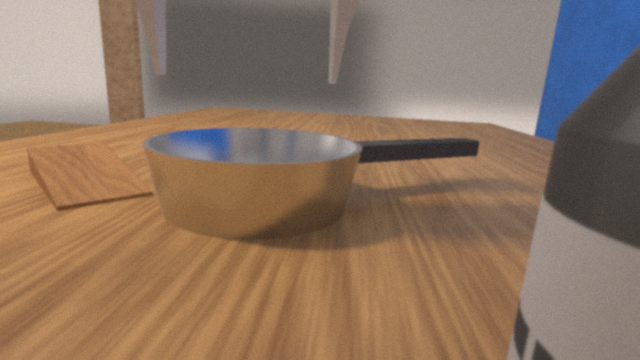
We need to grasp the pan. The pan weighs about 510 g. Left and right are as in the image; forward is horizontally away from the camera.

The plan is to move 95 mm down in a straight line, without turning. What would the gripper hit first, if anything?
The pan
